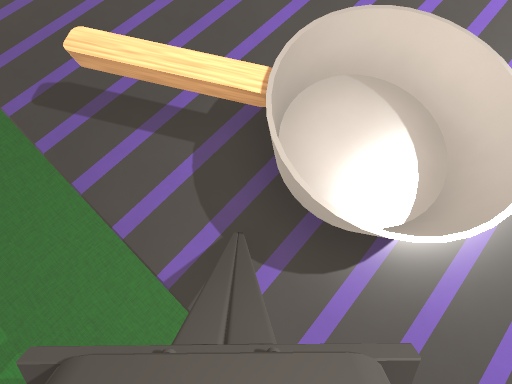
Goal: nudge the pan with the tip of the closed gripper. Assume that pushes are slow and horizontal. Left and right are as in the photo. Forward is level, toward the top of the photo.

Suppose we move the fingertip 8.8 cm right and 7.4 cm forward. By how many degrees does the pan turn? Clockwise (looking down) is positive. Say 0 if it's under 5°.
0

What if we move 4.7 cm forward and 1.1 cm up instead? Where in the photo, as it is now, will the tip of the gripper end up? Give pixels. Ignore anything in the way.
(238, 168)
